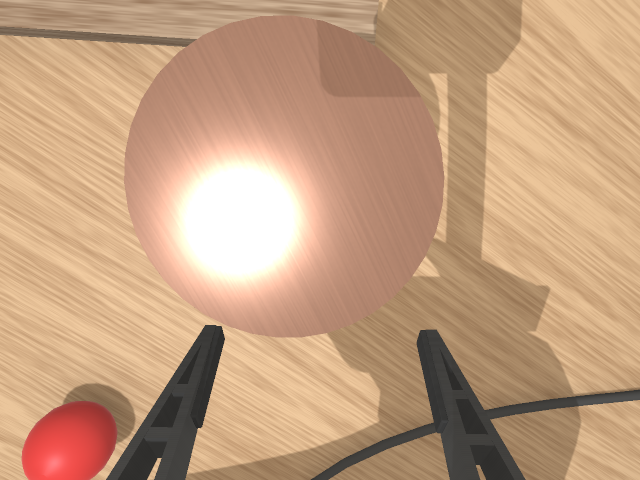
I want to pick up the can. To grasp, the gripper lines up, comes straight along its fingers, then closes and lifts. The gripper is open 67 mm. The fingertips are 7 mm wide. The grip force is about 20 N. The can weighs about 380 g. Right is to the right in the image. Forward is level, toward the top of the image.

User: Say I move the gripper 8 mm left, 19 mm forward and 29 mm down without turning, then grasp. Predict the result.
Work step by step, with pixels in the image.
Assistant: Open fingertips: (220, 256) and (384, 259)
Their height above the table: 52 mm
Way in: clear.
The fingers overlap it by 16 mm from their tips.
They meet a corner or a slope.
That's too steep for friction to hold.
Answer: It slips out as the fingers close.

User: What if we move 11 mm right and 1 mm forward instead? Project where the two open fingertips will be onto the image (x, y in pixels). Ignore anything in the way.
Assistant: (256, 328) and (451, 332)

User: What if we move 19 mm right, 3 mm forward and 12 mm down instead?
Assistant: (282, 308) and (460, 311)

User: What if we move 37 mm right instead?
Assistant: (330, 332) and (525, 336)

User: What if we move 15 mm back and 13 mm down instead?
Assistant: (235, 349) and (406, 352)
